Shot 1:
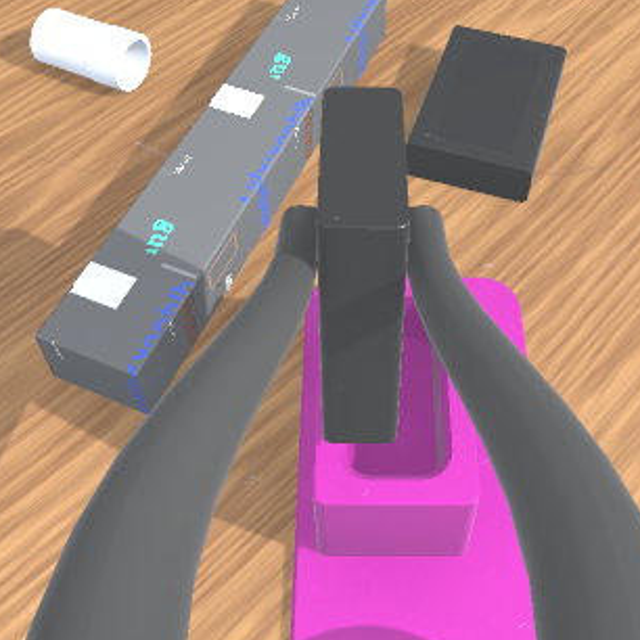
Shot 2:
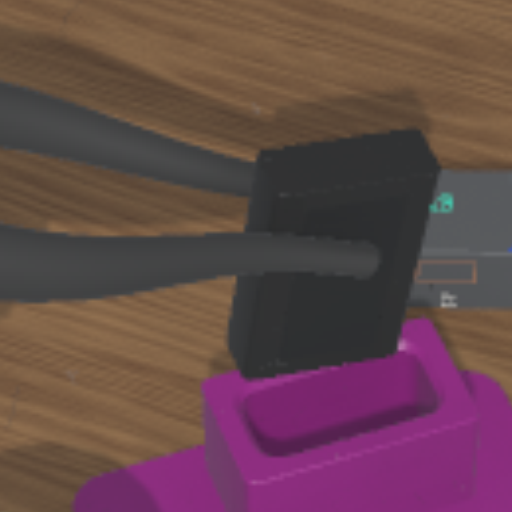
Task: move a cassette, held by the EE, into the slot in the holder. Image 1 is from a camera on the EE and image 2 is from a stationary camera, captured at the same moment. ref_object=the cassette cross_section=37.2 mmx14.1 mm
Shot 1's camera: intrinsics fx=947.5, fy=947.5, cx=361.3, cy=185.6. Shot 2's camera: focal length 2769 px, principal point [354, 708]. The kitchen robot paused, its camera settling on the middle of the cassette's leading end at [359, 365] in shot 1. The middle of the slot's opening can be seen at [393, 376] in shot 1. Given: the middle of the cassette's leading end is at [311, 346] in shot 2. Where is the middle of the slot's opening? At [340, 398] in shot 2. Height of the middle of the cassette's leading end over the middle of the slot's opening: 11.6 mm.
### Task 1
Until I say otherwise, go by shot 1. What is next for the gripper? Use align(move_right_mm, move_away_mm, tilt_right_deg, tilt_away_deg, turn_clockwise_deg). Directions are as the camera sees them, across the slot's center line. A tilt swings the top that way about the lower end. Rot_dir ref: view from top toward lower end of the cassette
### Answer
align(7.0, 4.4, 0, -9, 0)

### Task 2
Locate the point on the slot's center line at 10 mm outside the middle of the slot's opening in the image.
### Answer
[394, 351]

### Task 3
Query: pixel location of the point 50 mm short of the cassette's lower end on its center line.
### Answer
[362, 174]

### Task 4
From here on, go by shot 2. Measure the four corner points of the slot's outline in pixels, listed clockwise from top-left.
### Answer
[234, 392], [412, 341], [445, 404], [265, 457]

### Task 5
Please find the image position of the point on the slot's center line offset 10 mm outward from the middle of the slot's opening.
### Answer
[340, 369]

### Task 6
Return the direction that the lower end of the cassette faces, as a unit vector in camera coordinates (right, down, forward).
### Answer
[-0.16, 0.59, 0.79]

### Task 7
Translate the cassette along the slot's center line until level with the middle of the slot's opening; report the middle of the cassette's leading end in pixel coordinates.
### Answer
[311, 380]

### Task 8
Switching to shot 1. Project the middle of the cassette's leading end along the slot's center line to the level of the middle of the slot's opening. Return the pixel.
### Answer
[359, 393]
